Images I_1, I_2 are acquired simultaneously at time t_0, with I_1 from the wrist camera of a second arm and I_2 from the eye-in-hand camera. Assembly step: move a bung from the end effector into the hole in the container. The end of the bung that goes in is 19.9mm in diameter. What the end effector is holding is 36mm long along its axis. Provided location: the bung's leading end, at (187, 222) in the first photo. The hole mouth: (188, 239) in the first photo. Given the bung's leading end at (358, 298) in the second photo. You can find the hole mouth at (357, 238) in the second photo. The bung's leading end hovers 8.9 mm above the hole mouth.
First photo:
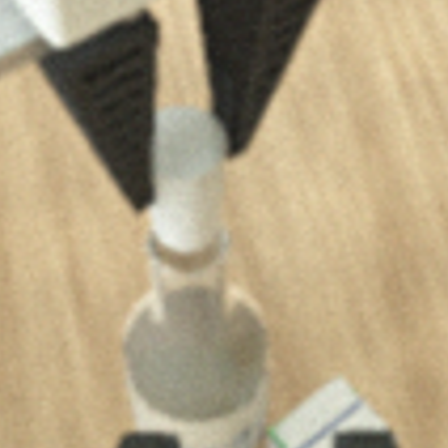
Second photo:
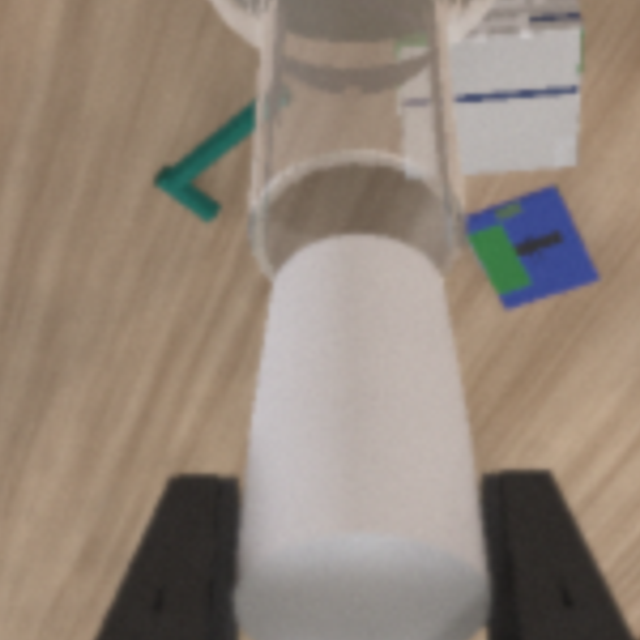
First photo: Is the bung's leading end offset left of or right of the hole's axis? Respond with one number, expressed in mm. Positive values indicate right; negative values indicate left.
0.0
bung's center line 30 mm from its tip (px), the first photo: (181, 156)
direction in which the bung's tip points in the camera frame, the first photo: [0.00, 0.45, 0.89]
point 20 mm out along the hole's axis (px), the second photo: (359, 381)
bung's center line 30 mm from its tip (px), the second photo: (361, 550)
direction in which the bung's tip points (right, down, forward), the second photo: [0.00, -0.73, 0.68]
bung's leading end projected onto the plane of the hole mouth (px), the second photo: (357, 238)
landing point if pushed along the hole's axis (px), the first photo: (188, 240)
